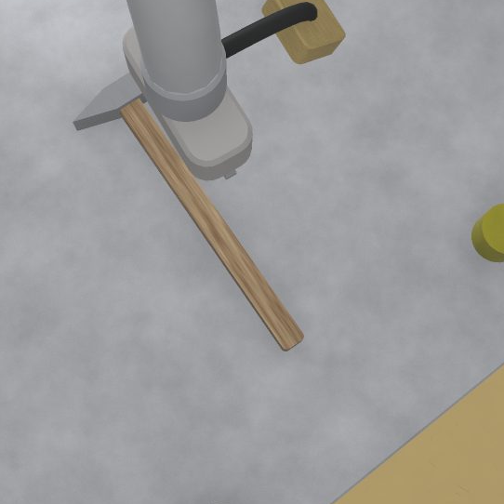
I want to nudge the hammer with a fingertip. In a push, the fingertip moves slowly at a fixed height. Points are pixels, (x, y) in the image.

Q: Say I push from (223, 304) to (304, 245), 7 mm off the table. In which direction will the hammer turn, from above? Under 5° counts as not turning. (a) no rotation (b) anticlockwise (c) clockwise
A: b
